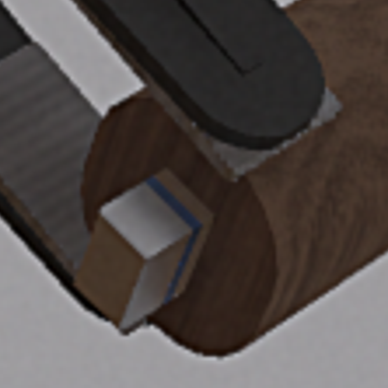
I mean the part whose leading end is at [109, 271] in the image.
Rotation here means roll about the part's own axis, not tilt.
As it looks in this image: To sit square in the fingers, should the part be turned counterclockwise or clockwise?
clockwise
